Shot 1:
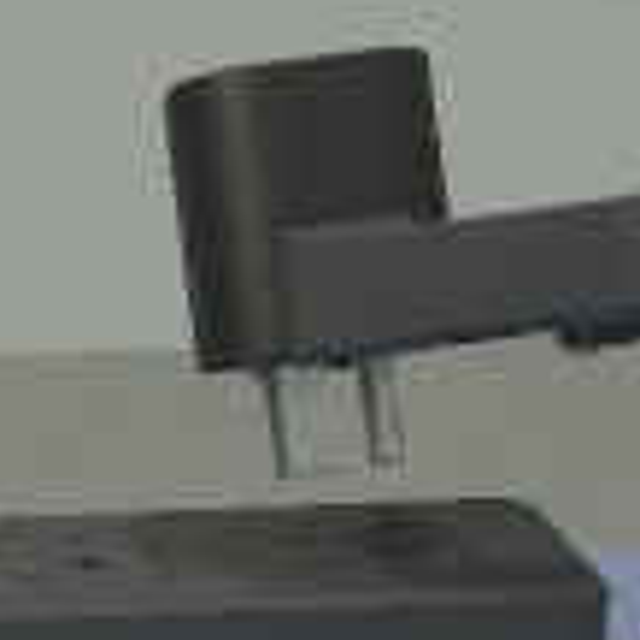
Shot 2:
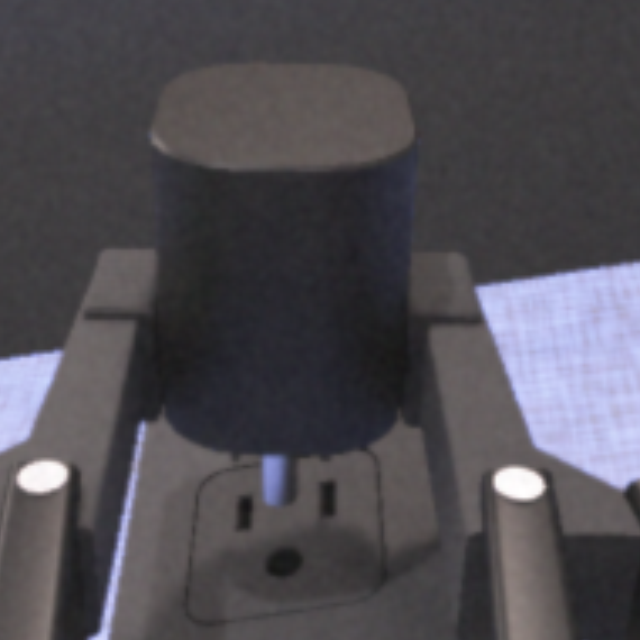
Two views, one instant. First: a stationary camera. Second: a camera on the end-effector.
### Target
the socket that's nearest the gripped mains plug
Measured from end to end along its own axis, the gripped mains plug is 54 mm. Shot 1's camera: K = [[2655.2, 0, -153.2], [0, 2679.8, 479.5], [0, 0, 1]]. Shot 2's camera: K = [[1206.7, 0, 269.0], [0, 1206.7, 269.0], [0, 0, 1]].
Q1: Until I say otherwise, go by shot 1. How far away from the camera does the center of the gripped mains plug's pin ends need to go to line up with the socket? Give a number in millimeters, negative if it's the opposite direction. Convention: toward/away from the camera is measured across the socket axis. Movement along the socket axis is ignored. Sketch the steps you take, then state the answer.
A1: Shot 1: leading end at [343, 469], socket at [348, 552]
Shot 2: leading end at [280, 471], socket at [285, 530]
Let g be the gap along the axis, d the offset away from shot 1's camera, and s the offset to the right in shot 1
s ≈ -0.7 mm
In shot 1 it looks 11.1 mm out along the axis: 0.96 g + 0.27 d = 11.1
In shot 2 it looks 2.0 mm across the axis (right is positive): 0.91 d - 0.41 s = 2.0
Solving: g = 11.0 mm, d = 1.9 mm
Answer: -1.9
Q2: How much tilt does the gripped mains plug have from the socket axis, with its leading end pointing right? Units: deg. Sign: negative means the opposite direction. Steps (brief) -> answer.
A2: Leading end at [343, 469]
50 mm back along its center line: [295, 101]
If it were straight, that would be at [344, 96]
The difference has a component of 50.2 px left
At about 7.6 px/mm, that's 50.2 / 7.6 = 6.6 mm
Its top leans asin(6.6 / 50) = 8° that way, so its leading end points right
Answer: 8
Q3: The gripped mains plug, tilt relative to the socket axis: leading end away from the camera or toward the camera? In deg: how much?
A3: 14 deg toward
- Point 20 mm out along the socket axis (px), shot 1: [349, 407]
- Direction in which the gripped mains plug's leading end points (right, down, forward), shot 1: [0.13, 0.99, -0.01]
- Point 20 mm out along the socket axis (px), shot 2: [249, 427]
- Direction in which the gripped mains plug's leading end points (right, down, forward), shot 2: [-0.01, 0.88, 0.47]
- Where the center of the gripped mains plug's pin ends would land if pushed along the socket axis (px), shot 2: [298, 526]
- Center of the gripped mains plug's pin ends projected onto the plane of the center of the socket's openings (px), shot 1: [343, 548]
